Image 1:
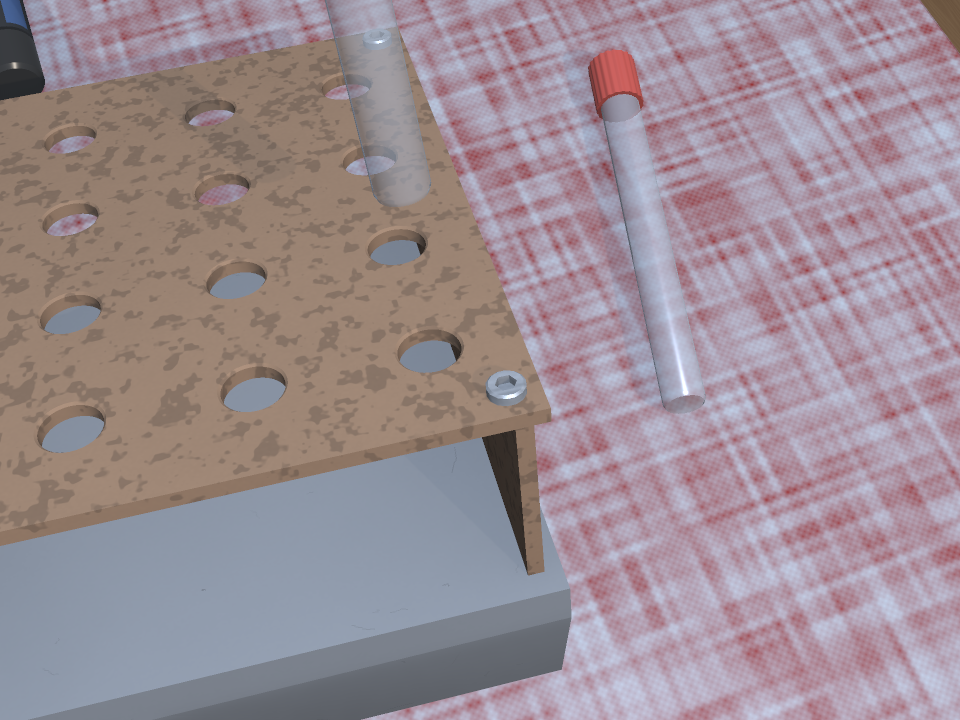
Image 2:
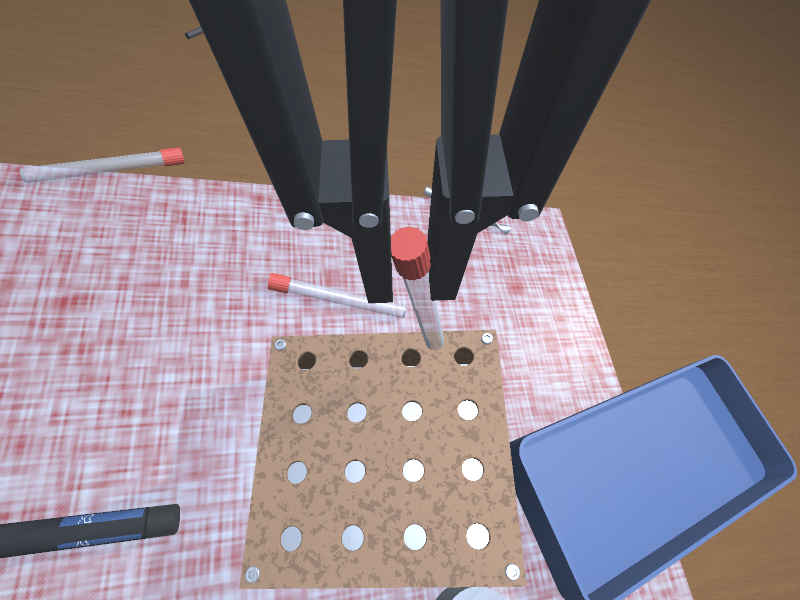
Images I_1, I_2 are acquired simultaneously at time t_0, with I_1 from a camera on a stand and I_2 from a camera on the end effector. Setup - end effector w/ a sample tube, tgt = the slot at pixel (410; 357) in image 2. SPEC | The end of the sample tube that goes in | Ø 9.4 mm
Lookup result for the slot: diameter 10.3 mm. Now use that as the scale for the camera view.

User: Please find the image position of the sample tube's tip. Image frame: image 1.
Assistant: (403, 192)
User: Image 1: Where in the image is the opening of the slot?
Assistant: (396, 245)
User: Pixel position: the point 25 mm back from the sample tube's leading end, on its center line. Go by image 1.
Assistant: (369, 46)
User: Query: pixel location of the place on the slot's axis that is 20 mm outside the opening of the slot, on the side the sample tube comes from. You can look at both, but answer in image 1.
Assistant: (381, 149)
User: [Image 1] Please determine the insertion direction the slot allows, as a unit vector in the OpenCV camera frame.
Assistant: [0.08, 0.73, 0.68]
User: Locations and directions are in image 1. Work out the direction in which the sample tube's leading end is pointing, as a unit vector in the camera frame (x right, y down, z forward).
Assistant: [0.16, 0.78, 0.60]
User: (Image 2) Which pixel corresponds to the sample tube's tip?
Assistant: (434, 341)
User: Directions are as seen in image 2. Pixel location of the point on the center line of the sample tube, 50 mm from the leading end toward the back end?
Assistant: (424, 303)
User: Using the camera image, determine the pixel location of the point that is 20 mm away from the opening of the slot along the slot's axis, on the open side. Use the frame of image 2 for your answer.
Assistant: (409, 344)
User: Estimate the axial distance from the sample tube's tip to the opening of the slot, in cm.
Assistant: 1.95 cm
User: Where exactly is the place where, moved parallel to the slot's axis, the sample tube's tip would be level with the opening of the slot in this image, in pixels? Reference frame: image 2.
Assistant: (434, 355)
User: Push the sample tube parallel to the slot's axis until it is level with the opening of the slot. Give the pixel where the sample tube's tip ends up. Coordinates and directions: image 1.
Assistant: (416, 287)
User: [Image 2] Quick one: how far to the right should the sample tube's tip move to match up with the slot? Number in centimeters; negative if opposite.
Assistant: -1.27
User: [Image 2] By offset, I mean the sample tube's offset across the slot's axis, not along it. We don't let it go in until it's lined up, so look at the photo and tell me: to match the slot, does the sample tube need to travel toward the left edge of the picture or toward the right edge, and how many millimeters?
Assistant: Toward the left edge, 12.7 mm
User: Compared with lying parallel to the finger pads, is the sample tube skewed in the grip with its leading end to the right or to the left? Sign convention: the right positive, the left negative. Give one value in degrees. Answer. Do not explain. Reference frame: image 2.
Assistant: 9
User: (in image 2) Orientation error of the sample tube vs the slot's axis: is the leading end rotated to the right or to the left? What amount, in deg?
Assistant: Right, 6°
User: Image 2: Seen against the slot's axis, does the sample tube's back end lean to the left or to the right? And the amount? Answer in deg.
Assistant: Left, 6°
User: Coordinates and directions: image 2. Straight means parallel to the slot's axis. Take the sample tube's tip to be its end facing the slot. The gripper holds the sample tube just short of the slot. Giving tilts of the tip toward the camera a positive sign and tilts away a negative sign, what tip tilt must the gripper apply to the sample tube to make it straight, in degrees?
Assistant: +4°
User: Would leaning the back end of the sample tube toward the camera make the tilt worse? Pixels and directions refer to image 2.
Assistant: Yes
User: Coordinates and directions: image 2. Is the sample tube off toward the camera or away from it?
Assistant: away
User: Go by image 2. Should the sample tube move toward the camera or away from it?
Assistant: toward
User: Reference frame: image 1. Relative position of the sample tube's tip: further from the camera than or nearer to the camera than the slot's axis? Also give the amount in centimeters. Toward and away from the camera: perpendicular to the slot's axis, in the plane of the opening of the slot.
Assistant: Nearer, 1.26 cm
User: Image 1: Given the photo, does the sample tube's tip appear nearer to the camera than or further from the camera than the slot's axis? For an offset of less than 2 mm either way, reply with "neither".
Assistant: Nearer
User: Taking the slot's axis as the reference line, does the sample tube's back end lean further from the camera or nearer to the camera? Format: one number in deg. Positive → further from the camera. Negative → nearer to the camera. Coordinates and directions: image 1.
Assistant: 6
